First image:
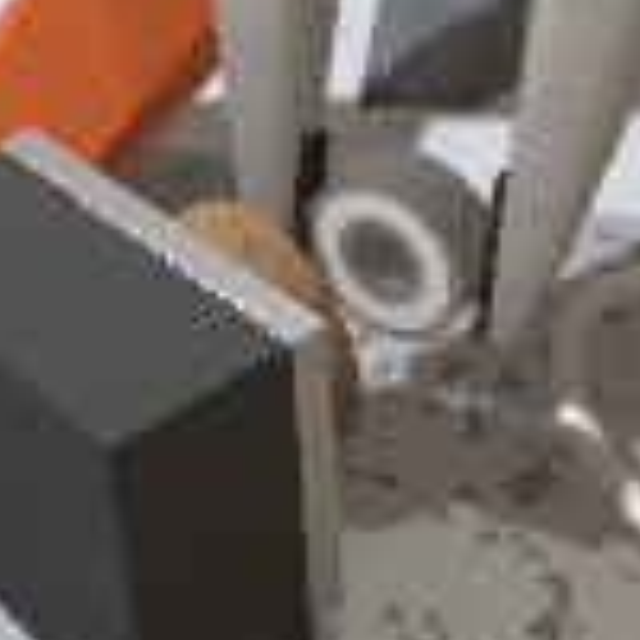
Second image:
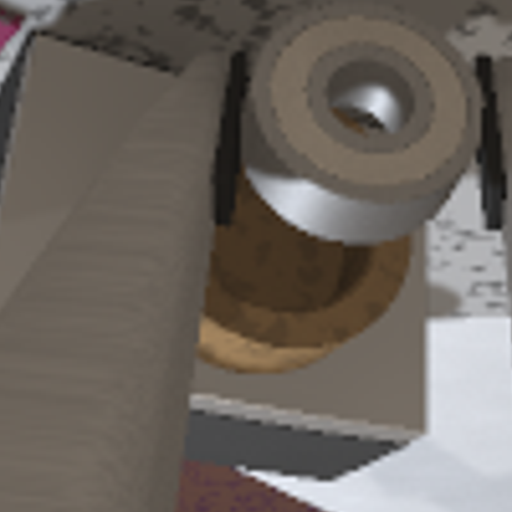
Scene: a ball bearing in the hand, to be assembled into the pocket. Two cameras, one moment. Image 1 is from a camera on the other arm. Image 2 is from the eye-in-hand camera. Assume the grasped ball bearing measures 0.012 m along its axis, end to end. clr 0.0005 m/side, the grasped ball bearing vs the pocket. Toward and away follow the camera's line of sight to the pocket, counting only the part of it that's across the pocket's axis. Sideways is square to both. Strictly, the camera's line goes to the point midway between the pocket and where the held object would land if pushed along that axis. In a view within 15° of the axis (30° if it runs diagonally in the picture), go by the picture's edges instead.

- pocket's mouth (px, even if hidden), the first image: x=266, y=326
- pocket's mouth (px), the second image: x=280, y=210
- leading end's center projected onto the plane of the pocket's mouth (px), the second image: x=280, y=209

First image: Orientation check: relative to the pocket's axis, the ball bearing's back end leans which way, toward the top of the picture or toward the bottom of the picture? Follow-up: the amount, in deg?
up, 8°

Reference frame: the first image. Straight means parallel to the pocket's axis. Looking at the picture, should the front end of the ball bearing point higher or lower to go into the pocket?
higher
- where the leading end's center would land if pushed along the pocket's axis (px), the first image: x=266, y=326
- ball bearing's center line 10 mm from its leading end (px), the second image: x=366, y=105
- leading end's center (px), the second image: x=350, y=142

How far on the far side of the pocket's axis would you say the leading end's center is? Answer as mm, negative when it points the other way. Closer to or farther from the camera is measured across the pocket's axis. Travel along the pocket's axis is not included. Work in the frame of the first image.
0.1

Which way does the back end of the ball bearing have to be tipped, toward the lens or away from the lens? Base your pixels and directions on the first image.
Toward the lens

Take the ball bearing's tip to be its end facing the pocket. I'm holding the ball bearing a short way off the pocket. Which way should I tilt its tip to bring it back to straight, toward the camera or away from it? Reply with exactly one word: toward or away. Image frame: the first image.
away
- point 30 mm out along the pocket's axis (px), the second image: x=367, y=127
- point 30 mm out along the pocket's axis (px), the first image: x=402, y=248
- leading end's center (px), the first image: x=380, y=261
